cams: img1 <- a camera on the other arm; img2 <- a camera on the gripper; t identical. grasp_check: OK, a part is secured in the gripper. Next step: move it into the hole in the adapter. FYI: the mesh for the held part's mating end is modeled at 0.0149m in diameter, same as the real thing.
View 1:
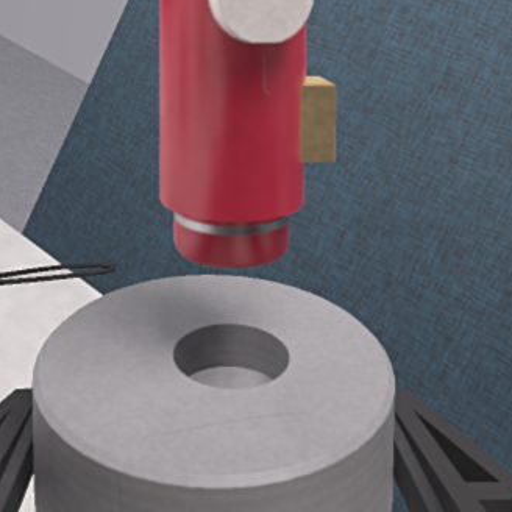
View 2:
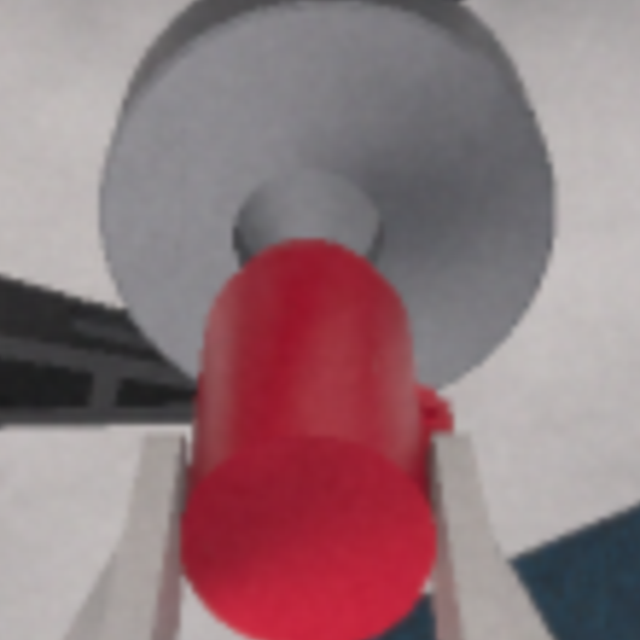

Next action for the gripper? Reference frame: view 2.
It's lined up and straight, so slide it straight in.
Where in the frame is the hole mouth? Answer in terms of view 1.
(230, 353)
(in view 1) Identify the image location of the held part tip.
(231, 245)
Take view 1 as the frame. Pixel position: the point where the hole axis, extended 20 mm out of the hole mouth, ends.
(231, 204)
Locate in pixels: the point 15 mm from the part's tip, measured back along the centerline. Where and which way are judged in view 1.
(232, 131)
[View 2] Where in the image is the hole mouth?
(308, 239)
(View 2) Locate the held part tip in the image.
(307, 307)
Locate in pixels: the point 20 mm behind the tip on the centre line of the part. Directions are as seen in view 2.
(307, 424)
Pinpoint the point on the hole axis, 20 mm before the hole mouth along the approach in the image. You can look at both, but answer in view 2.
(307, 336)
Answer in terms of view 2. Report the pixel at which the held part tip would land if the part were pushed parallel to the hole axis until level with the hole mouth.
(308, 239)
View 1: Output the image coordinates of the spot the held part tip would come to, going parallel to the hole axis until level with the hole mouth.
(230, 353)
